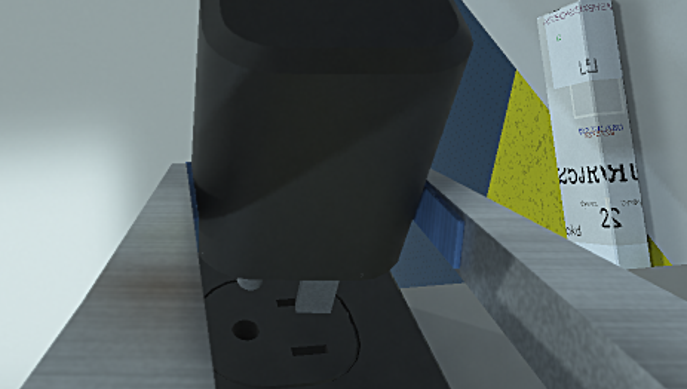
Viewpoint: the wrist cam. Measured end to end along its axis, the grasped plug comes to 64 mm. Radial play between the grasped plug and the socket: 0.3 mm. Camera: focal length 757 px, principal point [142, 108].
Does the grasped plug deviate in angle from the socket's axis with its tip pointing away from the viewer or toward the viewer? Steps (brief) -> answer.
If it were straight, the grasped plug would be seen about 47° from end-on
It's seen about 37° from end-on
Its back end leans 47 - 37 = 10° toward the viewer, so its tip points away from the viewer
Answer: Away
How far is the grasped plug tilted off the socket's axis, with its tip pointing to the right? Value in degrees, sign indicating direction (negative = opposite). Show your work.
Tip at [280, 281]
50 mm back along its center line: [318, 77]
If it were straight, that would be at [294, 43]
The difference has a component of 25.4 px to the right
At about 6.71 px/mm, that's 25.4 / 6.71 = 3.8 mm
Its back end leans asin(3.8 / 50) = 4° that way, so its tip points to the left
Answer: -4
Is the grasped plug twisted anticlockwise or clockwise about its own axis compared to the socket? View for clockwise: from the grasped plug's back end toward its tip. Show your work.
Across its tip, its midline runs from [237, 281] to [323, 282]
Matched to the socket, that would run from [237, 284] to [322, 278]
So it's rolled about 5° clockwise
Answer: Clockwise
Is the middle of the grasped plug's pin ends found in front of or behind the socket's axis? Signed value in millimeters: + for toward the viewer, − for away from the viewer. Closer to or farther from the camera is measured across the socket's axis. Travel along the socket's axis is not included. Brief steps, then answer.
Tip at [280, 281], socket at [275, 327]
Gap along the axis ≈ 10.7 mm
Pushed straight in, it lands at [277, 322]
Its miss has a component of 5.5 px away from the viewer
Scale that way ≈ 3.78 px/mm
Offset = 5.5 / 3.78 = 1.5 mm
Answer: -1.5
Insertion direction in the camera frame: [0.05, 0.86, 0.50]
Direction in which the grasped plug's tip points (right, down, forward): [0.01, 0.75, 0.66]
